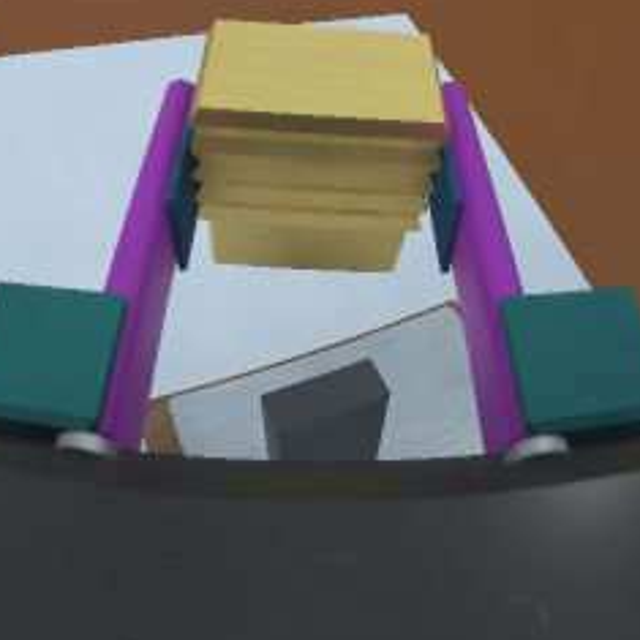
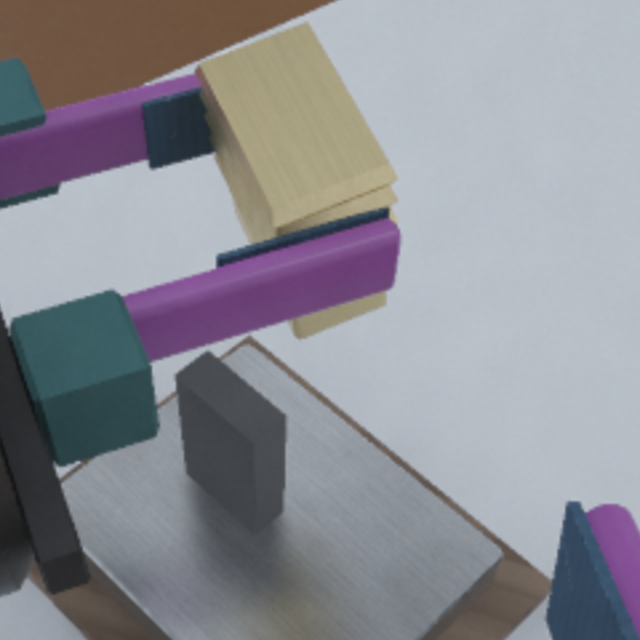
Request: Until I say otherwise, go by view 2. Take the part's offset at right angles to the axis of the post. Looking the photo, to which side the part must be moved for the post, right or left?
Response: Left

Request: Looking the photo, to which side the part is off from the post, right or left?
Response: Right

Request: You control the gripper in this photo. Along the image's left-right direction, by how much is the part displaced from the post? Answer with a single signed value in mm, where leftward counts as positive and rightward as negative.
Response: -15 mm

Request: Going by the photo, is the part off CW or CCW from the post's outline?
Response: It's off 23° CW.

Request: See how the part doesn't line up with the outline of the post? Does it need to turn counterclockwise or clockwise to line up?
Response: counterclockwise

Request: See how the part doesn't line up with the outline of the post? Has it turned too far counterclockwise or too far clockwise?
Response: clockwise

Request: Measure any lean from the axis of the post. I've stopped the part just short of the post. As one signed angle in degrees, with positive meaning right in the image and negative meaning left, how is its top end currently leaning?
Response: -6°

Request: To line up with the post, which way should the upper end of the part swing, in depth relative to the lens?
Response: Away from the lens

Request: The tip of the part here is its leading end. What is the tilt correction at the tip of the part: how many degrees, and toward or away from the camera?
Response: 7° toward the camera

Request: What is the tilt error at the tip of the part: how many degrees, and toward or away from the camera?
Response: 7° away from the camera

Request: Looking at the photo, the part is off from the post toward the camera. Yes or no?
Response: No
